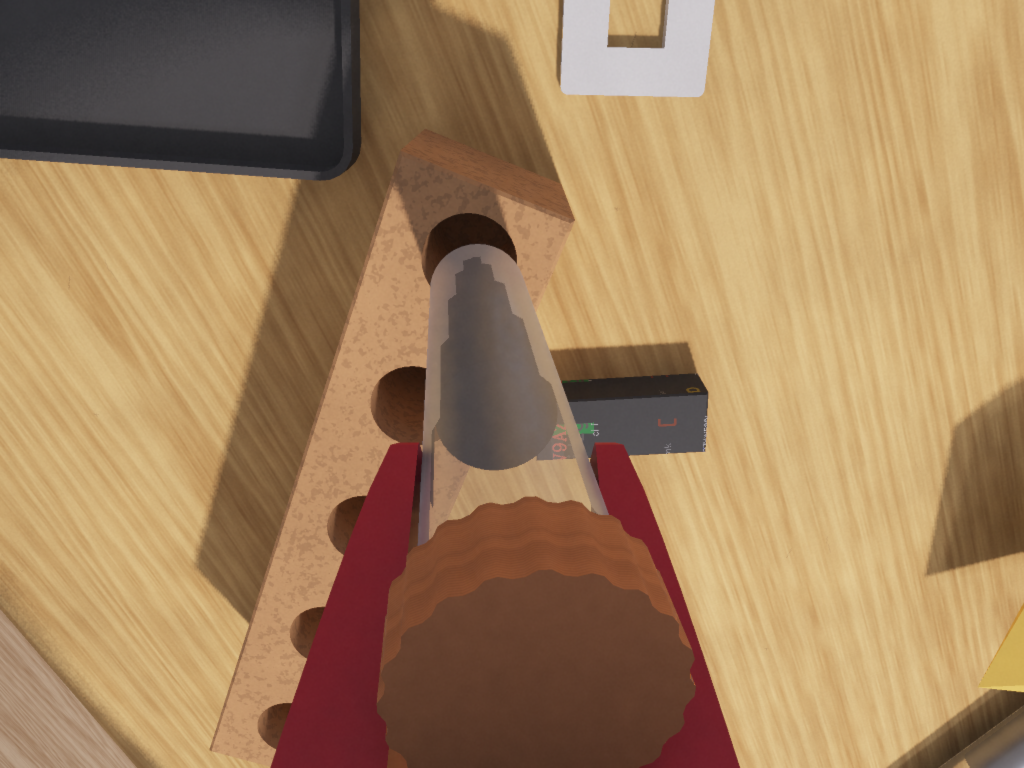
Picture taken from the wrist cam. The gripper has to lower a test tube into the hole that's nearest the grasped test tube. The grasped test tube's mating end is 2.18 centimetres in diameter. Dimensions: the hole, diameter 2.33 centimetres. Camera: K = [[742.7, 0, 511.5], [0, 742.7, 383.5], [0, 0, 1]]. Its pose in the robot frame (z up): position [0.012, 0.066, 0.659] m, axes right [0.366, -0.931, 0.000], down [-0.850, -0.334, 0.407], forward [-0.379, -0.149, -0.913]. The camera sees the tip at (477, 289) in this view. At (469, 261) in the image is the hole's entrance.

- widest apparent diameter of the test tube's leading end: 84 px
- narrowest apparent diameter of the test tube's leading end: 81 px
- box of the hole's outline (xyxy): [421, 213, 517, 306]
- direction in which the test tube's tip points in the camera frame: [-0.09, -0.41, 0.91]
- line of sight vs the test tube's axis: 17 degrees
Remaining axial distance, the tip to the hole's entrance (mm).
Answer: Hard to tell when looking along the axis: probably 0 to 14 mm. A side view would settle it.
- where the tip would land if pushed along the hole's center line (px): (479, 276)
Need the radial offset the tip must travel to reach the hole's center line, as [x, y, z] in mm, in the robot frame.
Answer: [2.6, 3.6, 0.0]
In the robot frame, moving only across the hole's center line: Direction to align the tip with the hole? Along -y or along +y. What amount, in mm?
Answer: +y, 3.6 mm
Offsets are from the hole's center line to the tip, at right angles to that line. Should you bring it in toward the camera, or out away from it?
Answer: In toward the camera
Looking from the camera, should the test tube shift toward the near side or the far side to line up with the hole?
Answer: Near side
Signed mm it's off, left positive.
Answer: -3.1 mm
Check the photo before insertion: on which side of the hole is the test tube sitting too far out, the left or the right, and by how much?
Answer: The right, 3.1 mm
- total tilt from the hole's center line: 5 degrees
